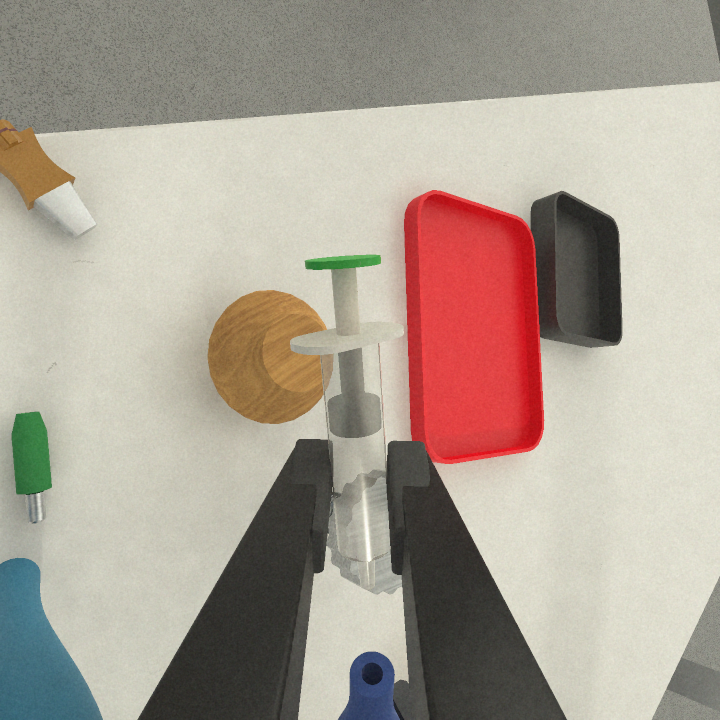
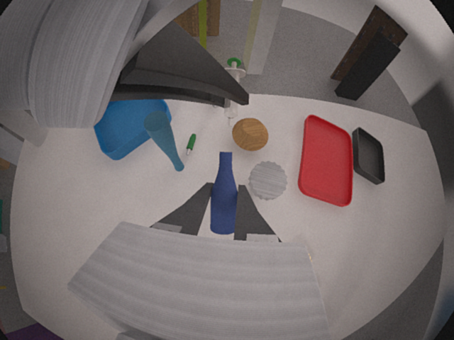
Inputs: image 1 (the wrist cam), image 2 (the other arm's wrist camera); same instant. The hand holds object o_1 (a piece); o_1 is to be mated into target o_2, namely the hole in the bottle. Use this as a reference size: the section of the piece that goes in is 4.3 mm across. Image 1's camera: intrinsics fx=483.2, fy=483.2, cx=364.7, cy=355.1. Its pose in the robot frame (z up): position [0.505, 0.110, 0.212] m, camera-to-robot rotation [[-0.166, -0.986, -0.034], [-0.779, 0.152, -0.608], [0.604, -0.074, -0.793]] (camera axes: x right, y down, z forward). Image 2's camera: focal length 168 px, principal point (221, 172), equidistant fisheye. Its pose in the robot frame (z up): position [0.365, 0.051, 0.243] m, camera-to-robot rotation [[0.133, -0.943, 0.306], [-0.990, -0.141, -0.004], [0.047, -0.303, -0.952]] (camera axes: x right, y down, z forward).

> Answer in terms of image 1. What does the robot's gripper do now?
Tilt the piece's tail end 5.5 deg right and 10.9 deg toward the camera, pivoting on its tip. Shift the piece 0.0019 m right and 0.0066 m toward the camera. Then guide it straight in.
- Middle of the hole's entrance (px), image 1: (372, 673)
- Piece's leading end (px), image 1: (367, 584)
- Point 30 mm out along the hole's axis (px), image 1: (376, 588)
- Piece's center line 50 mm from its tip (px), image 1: (352, 382)
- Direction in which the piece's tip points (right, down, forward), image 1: [0.07, 0.96, 0.26]
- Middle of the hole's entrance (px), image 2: (225, 151)
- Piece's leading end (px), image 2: (229, 126)
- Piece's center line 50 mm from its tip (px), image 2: (233, 80)
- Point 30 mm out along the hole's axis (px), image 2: (226, 116)
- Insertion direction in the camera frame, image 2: [-0.03, 0.99, 0.13]
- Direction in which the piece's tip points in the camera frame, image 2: [-0.08, 0.99, -0.07]
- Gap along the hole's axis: 0.0228 m
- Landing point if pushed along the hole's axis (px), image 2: (229, 151)
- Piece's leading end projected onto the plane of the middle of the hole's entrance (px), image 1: (365, 646)
